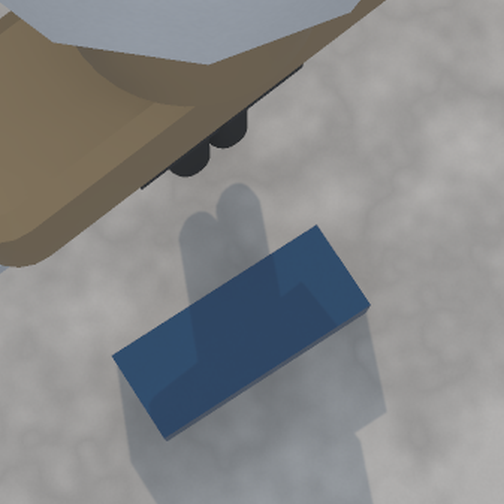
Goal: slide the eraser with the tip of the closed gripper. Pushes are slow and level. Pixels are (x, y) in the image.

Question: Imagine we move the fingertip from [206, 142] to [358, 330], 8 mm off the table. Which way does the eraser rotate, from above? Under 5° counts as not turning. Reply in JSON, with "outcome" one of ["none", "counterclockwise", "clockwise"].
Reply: {"outcome": "clockwise"}
